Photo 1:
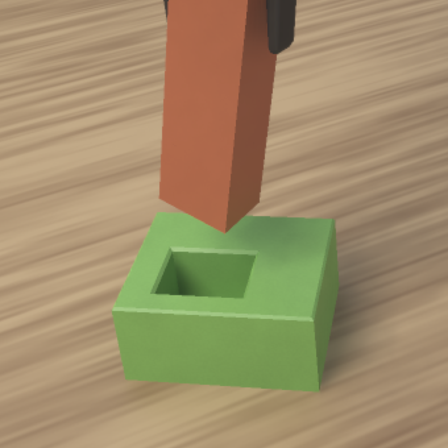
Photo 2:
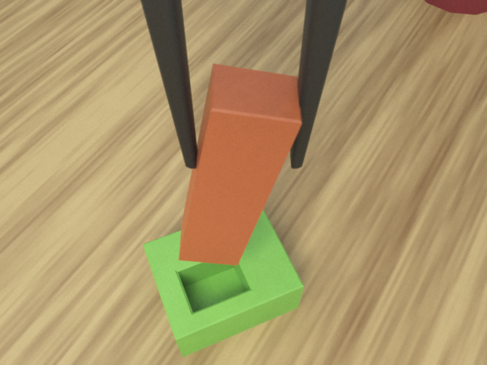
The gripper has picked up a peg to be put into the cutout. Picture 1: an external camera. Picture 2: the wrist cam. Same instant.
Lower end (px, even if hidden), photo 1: [209, 202]
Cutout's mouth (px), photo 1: [206, 271]
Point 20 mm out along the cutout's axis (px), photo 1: [198, 219]
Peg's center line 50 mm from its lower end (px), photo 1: [220, 66]
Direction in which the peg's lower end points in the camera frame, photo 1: [-0.12, 0.82, 0.56]
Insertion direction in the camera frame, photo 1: [0.06, 0.87, 0.48]
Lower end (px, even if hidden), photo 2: [209, 244]
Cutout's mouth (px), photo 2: [213, 279]
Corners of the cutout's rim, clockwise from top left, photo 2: [177, 271], [232, 249], [250, 288], [192, 312]
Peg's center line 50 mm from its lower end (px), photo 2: [230, 177]
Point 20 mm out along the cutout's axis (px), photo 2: [211, 261]
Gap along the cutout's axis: 21.5 mm
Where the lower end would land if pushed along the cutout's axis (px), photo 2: [211, 265]
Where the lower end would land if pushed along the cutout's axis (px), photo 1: [216, 257]
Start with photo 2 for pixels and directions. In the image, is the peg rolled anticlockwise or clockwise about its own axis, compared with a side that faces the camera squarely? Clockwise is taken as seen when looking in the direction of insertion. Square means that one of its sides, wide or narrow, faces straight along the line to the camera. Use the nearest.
Anticlockwise
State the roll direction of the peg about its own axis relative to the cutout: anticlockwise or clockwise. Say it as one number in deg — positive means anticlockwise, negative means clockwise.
-23
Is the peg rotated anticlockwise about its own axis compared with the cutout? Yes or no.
No
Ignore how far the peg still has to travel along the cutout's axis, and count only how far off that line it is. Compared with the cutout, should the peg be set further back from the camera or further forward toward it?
Further forward
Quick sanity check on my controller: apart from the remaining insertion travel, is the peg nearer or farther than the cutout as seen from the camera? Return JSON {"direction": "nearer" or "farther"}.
{"direction": "farther"}
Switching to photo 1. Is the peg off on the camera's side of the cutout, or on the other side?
the other side
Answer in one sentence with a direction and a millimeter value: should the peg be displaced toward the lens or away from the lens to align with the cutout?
It should be displaced 6.1 mm toward the lens.
